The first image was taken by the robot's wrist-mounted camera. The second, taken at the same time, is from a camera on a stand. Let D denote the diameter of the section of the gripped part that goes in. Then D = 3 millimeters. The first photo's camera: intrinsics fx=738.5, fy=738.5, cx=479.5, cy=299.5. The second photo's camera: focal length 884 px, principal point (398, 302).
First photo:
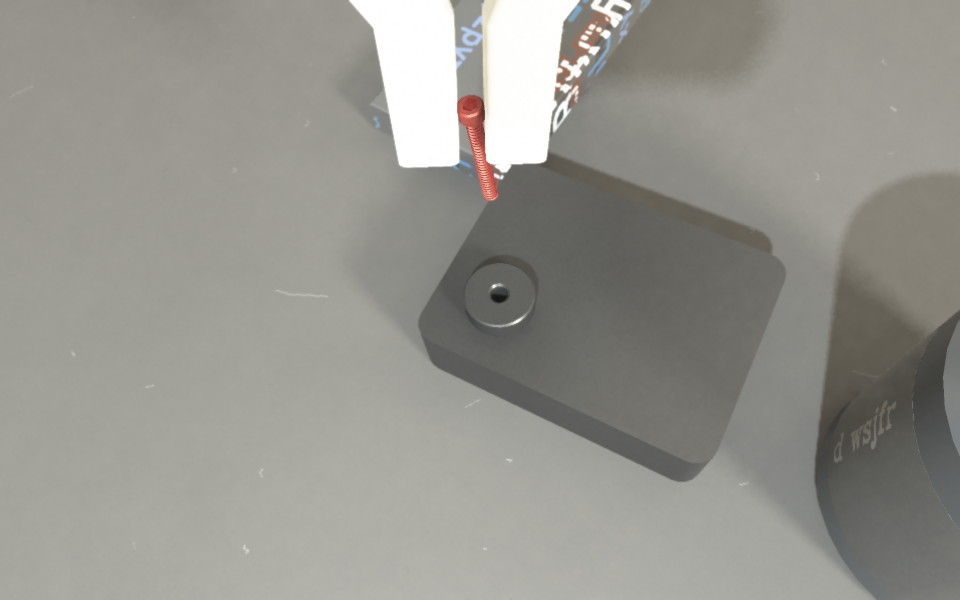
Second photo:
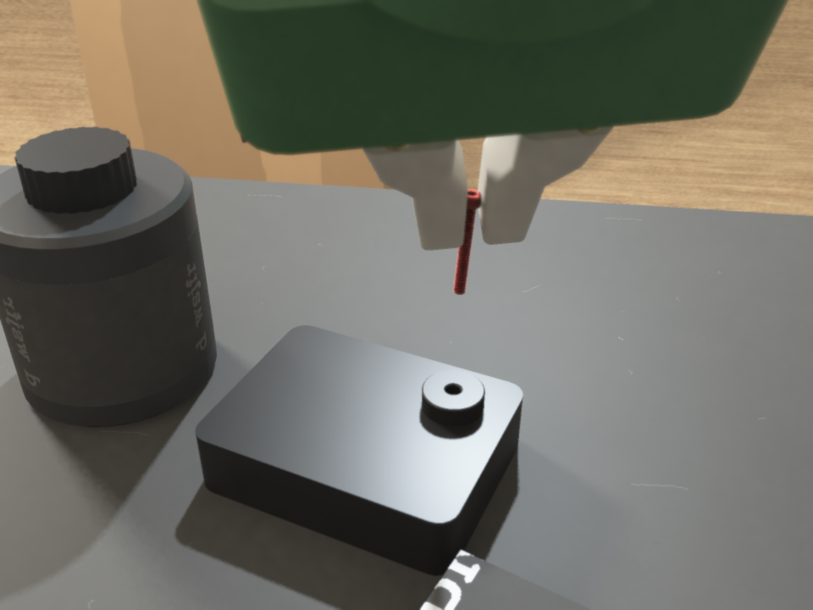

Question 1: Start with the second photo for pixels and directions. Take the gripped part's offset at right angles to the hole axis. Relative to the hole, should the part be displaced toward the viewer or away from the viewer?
Away from the viewer
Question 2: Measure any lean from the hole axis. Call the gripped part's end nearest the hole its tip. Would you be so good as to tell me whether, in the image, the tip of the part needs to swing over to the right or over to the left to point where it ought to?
It needs to swing 4° over to the right.
